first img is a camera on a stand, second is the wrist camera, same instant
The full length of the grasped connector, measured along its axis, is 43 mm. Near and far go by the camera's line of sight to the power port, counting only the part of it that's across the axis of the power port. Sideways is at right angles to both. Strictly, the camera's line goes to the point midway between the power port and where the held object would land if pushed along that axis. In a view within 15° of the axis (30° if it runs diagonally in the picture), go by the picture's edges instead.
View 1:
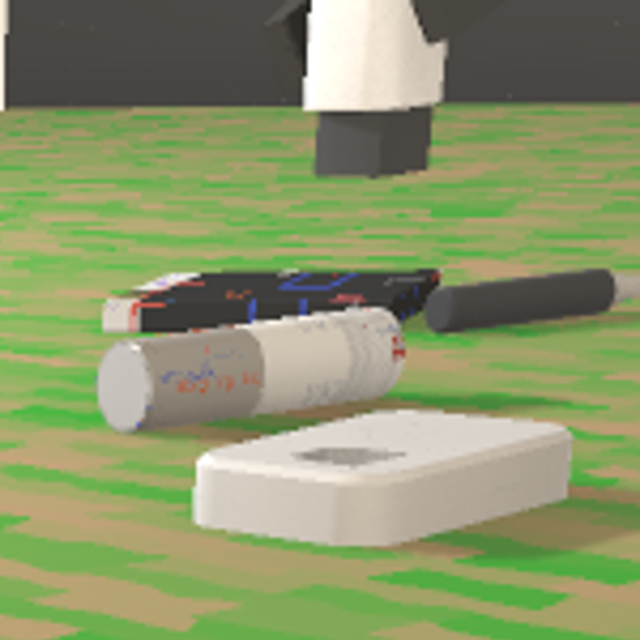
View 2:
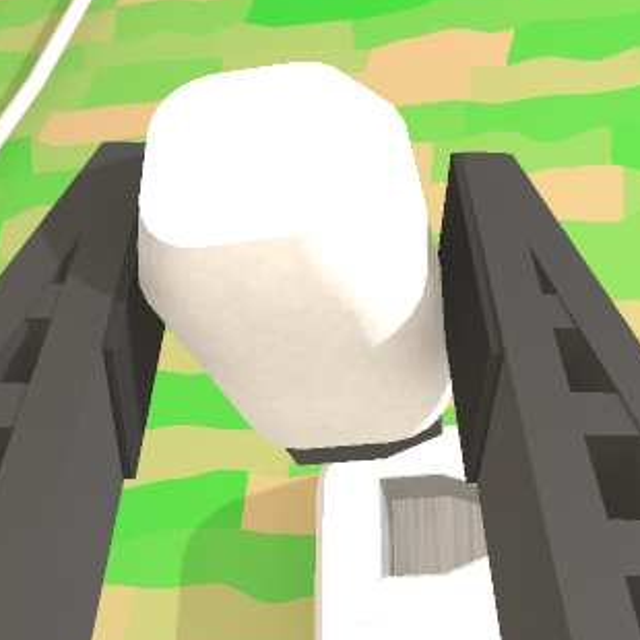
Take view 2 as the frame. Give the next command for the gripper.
It's lined up and straight, so push it straight in.
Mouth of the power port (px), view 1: (344, 455)
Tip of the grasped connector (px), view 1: (366, 174)
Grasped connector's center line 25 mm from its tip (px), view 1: (377, 26)
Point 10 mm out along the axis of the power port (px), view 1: (348, 402)
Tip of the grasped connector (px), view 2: (369, 395)
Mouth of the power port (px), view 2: (432, 523)
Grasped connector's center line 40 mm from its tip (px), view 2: (261, 176)
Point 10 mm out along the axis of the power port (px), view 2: (423, 504)
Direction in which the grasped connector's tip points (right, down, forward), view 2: [0.20, 0.50, 0.85]
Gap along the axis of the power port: 51 mm
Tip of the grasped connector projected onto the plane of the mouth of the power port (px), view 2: (432, 524)
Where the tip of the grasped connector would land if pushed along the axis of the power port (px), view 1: (345, 455)
